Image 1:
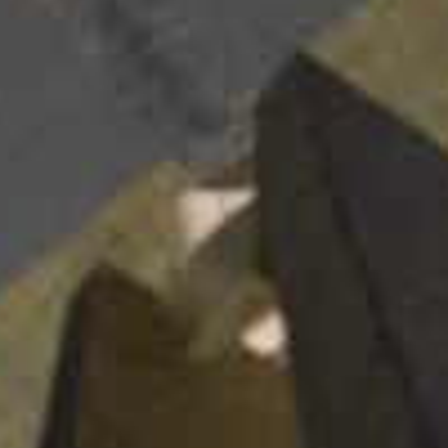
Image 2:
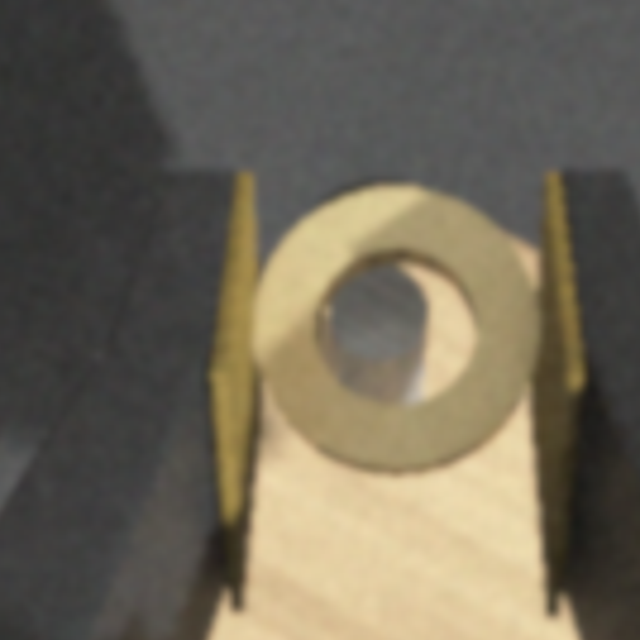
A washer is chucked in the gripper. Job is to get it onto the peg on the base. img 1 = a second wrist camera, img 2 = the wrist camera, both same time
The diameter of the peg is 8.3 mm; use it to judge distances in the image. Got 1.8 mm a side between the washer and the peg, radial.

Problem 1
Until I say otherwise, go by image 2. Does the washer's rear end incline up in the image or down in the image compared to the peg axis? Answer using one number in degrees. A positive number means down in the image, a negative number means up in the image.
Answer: -1
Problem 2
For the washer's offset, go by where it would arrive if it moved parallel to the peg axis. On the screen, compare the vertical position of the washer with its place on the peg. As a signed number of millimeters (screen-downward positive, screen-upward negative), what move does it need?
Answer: -4.1 mm
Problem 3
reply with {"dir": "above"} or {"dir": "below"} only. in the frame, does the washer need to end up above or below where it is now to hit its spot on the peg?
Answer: {"dir": "above"}
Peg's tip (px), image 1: (222, 146)
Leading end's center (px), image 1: (246, 236)
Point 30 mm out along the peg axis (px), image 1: (434, 414)
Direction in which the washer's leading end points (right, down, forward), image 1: [-0.62, -0.75, 0.21]
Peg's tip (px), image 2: (379, 311)
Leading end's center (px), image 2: (397, 340)
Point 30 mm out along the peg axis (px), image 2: (375, 214)
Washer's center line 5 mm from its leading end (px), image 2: (395, 325)
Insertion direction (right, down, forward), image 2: [0.05, 0.17, 0.98]
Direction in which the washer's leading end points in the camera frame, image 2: [0.07, 0.20, 0.98]
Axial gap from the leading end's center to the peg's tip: 8.4 mm
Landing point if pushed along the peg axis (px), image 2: (396, 360)
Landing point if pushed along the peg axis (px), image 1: (188, 161)
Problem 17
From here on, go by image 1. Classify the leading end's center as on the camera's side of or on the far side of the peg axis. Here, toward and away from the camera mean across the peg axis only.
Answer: Camera's side
